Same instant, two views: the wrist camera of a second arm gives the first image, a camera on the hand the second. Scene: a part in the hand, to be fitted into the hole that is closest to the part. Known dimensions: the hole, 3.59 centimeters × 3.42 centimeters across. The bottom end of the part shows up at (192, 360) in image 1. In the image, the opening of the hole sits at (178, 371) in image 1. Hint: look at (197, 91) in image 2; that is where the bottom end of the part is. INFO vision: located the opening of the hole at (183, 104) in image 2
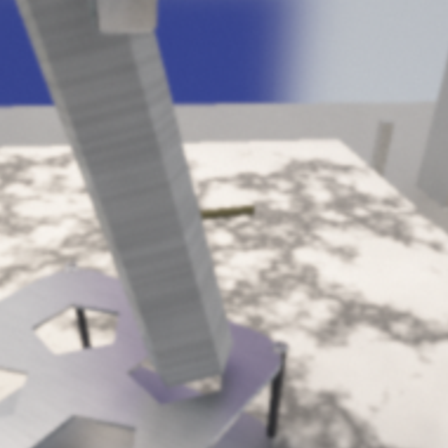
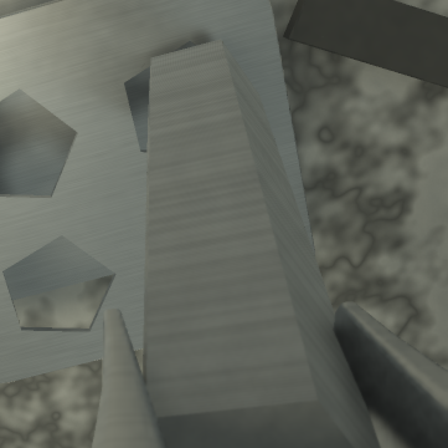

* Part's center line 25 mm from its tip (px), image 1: (174, 301)
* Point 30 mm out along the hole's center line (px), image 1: (174, 301)
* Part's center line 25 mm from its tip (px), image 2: (203, 129)
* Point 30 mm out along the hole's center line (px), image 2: (214, 137)
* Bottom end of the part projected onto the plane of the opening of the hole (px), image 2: (193, 88)
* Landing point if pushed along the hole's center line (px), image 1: (193, 369)
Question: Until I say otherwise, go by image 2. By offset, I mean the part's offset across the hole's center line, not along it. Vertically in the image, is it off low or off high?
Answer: High
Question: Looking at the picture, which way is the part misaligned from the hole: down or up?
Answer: Up
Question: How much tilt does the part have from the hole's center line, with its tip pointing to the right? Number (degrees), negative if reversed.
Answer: 12.1
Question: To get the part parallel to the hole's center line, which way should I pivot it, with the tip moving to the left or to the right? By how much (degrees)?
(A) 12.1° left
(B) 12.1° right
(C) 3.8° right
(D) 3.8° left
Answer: A
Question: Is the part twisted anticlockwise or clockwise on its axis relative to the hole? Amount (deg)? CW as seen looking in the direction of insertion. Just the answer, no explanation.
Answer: 14.4° clockwise
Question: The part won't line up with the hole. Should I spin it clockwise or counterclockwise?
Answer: Spin it 14.4° counterclockwise.
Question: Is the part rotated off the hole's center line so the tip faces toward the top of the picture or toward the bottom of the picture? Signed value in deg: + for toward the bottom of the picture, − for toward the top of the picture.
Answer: -7.5
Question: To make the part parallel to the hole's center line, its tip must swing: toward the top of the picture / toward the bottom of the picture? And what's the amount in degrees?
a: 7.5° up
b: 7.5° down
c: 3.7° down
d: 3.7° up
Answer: b
